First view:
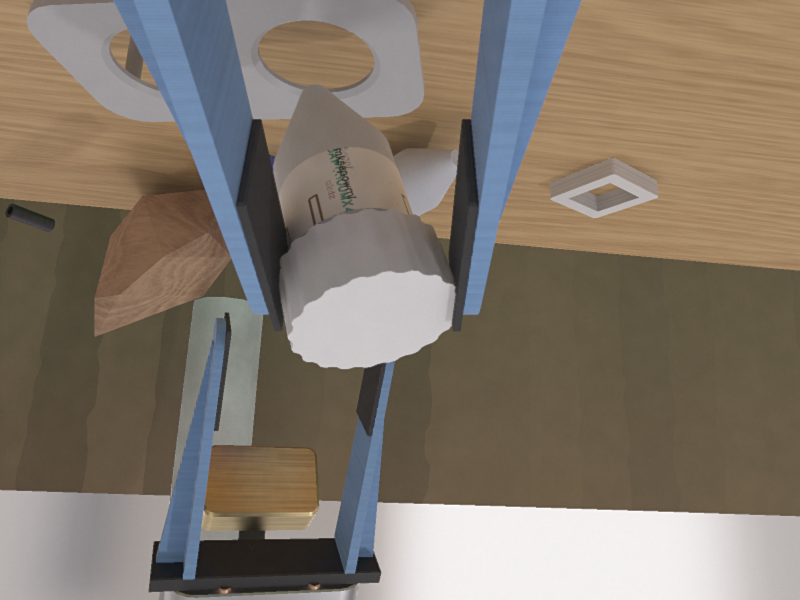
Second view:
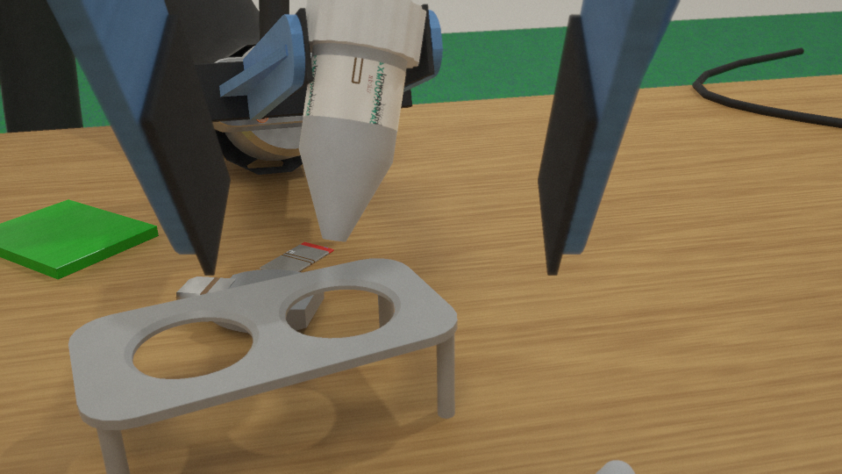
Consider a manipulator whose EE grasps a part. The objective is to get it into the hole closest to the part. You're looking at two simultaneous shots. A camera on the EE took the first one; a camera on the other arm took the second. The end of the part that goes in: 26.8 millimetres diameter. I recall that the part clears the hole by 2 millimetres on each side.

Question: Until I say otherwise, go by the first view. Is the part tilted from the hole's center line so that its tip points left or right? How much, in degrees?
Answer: left, 13°

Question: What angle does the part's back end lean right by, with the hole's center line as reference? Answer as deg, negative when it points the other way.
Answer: 13

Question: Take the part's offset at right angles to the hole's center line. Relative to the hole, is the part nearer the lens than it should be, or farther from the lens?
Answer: Nearer

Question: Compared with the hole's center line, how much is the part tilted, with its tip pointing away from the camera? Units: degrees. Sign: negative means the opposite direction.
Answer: 20

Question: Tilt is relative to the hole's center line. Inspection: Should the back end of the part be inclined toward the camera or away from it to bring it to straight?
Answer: The back end should be inclined 20° away from the camera.

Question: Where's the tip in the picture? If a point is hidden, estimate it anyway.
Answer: (314, 95)

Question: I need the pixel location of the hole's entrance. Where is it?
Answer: (316, 63)

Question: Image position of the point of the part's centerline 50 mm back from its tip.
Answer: (357, 255)

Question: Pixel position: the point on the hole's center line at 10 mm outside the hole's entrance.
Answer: (313, 97)

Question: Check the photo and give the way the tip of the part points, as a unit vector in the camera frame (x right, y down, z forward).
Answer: [-0.25, -0.81, 0.53]

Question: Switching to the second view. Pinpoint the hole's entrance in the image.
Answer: (340, 306)

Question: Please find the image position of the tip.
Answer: (334, 240)

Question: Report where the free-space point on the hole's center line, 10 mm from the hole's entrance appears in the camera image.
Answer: (337, 274)

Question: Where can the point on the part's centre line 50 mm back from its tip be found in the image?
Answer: (359, 64)

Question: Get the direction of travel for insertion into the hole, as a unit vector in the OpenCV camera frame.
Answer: [0.02, 0.91, 0.40]

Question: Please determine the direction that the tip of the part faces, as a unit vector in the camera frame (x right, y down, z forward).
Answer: [-0.14, 0.99, 0.03]

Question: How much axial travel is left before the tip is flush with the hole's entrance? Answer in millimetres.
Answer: 15.9 mm

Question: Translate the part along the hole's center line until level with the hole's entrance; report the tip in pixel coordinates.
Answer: (337, 289)

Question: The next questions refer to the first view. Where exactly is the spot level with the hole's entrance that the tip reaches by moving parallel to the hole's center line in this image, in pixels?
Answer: (318, 39)

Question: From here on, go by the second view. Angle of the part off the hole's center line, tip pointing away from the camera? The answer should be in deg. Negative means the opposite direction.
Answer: -21

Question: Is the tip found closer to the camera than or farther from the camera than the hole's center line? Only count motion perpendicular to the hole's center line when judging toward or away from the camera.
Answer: farther
